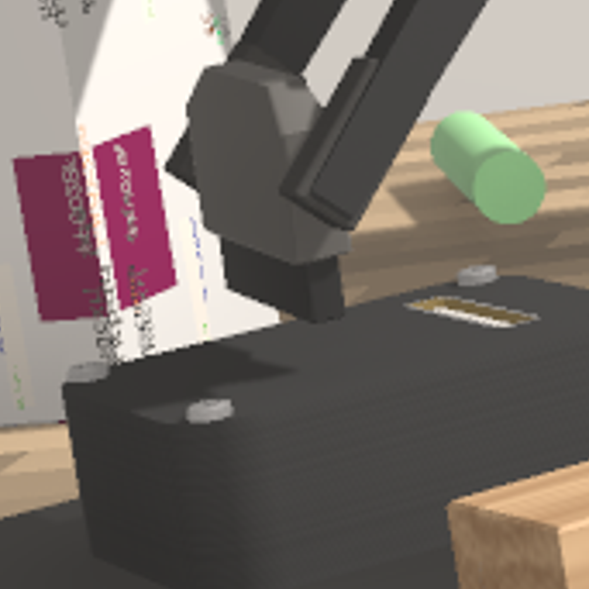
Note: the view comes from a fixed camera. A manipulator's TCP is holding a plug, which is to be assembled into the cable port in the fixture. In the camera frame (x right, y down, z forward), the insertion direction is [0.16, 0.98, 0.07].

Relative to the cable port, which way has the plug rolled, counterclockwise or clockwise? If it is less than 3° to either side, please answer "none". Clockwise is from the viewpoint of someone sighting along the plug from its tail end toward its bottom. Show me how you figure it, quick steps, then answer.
Across its bottom, its midline runs from (267, 307) to (303, 298)
Matched to the cable port, that would run from (267, 307) to (303, 298)
So it's rolled about 0°
Answer: none
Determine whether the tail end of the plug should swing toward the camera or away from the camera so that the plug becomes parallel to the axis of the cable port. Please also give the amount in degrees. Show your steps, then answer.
If it were straight, the plug would be seen about 80° from end-on
It's seen about 77° from end-on
Its tail end leans 80 - 77 = 3° toward the camera, so its bottom points away from the camera
Answer: away, 3°
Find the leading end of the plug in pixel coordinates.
(285, 302)
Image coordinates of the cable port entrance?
(471, 311)
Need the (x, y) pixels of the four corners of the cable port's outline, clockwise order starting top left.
(406, 305), (442, 296), (538, 318), (500, 327)
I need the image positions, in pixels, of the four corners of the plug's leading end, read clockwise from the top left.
(224, 289), (259, 281), (348, 316), (312, 325)
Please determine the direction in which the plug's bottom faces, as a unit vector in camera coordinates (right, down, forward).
[0.13, 0.98, 0.12]
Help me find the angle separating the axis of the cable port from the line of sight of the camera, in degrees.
80°
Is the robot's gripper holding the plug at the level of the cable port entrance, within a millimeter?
no
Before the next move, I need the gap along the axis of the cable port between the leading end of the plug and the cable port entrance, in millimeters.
7.6 mm
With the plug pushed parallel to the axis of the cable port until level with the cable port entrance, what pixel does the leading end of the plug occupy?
(294, 355)
